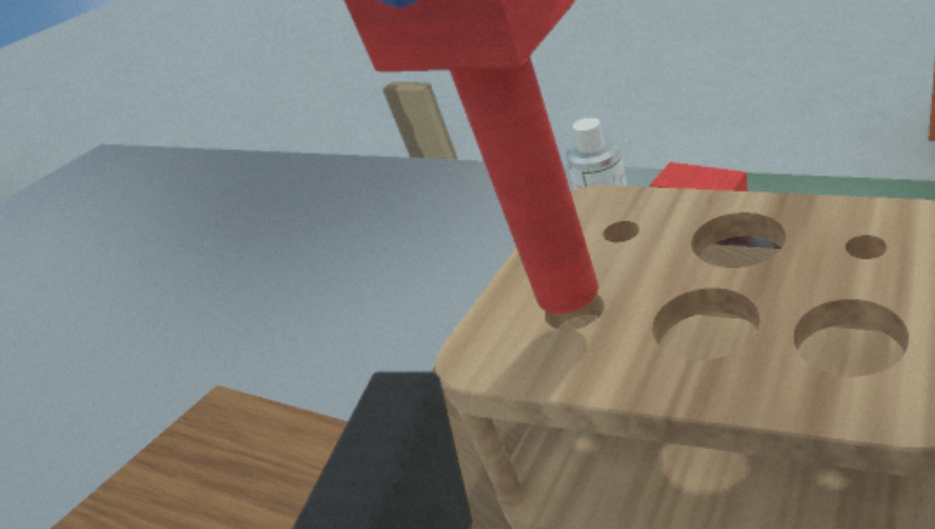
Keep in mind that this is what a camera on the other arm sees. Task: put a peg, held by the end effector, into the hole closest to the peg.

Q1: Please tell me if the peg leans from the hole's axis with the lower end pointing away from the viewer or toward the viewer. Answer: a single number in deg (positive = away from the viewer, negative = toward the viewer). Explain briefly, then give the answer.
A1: If it were straight, the peg would be seen about 53° from end-on
It's seen about 52° from end-on
Its rear end leans 53 - 52 = 1° toward the viewer, so its lower end points away from the viewer
Answer: 1
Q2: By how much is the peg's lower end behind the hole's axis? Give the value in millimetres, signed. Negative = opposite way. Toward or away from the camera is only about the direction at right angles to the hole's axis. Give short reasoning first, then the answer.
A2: Lower end at [567, 292], hole at [574, 309]
Gap along the axis ≈ 8.2 mm
Pushed straight in, it lands at [577, 325]
Its miss has a component of 15.7 px toward the viewer
Scale that way ≈ 3.26 px/mm
Offset = 15.7 / 3.26 = 4.8 mm
Answer: -4.8
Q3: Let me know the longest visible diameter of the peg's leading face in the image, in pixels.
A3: 64 px
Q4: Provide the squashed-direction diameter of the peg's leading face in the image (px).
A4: 39 px
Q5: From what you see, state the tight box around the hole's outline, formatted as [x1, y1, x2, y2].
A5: [544, 290, 604, 330]
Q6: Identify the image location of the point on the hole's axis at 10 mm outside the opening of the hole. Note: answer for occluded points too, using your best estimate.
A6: [562, 269]
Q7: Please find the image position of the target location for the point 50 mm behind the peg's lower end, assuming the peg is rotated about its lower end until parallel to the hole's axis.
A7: [485, 16]
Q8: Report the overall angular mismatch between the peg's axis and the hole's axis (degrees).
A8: 2°
